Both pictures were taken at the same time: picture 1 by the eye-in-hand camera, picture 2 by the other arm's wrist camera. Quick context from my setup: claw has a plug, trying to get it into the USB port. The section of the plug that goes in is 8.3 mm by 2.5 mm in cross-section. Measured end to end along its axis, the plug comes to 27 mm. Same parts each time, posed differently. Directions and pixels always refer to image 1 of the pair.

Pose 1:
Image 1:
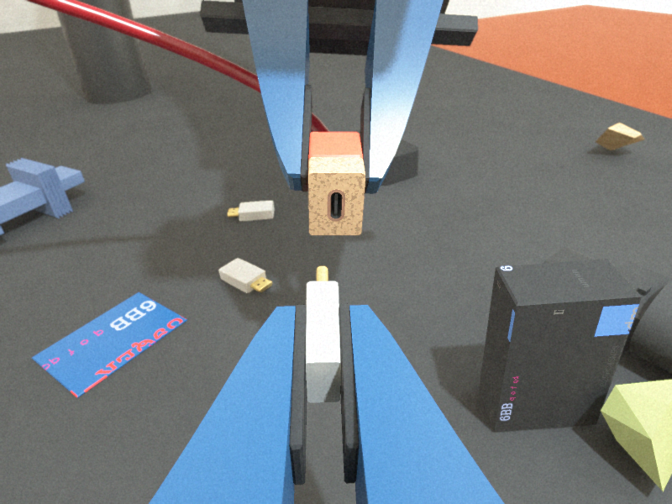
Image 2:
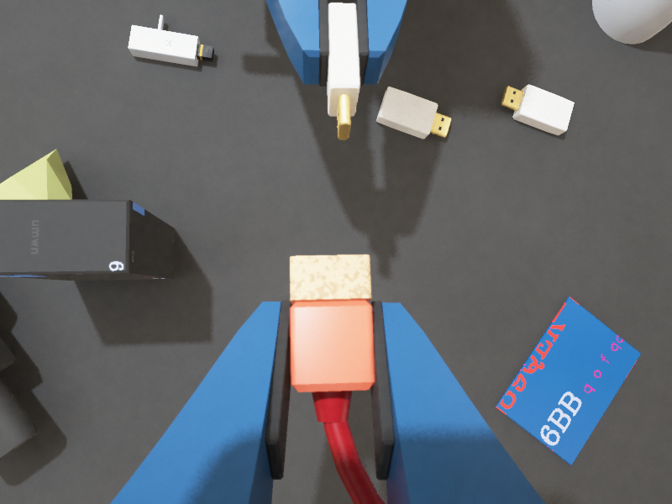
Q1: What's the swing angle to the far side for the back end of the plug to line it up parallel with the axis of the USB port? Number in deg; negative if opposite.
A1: 0

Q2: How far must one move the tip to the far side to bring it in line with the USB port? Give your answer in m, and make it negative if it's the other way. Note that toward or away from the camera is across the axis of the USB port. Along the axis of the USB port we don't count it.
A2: 0.001

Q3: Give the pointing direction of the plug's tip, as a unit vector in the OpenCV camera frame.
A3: [-0.03, -0.65, 0.76]

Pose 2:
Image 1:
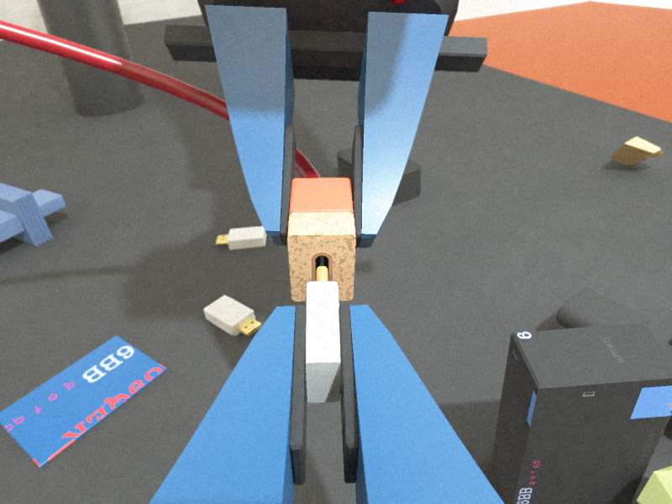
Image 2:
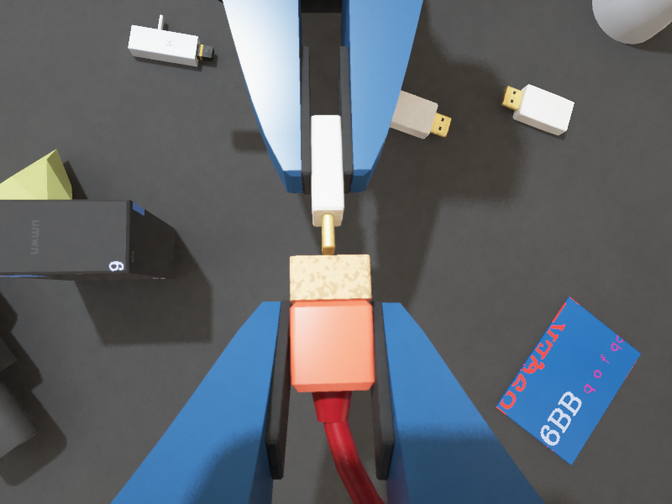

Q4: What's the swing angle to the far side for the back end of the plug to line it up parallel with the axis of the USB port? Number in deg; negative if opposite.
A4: 0

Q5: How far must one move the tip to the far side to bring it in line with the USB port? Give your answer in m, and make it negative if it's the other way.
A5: 0.000

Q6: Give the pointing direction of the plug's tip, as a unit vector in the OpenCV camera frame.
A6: [-0.03, -0.65, 0.76]

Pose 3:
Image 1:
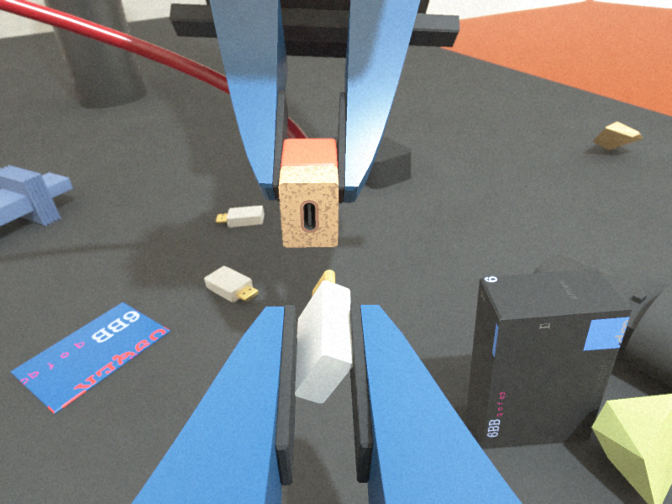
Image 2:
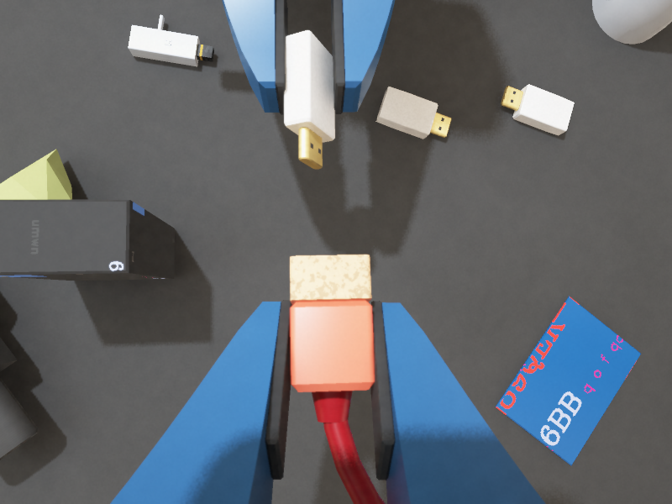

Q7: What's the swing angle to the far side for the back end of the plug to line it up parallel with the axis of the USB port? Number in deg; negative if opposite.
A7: 4

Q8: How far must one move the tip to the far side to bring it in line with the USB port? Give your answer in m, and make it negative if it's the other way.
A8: -0.001

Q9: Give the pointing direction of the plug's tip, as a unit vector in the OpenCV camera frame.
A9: [-0.02, -0.59, 0.81]
